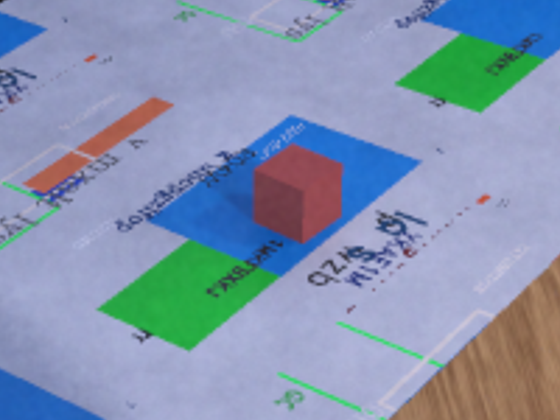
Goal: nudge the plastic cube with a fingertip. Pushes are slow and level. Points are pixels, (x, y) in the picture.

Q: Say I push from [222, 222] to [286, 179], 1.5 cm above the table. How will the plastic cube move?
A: It slides, and turns clockwise by about 25° (seen from above).
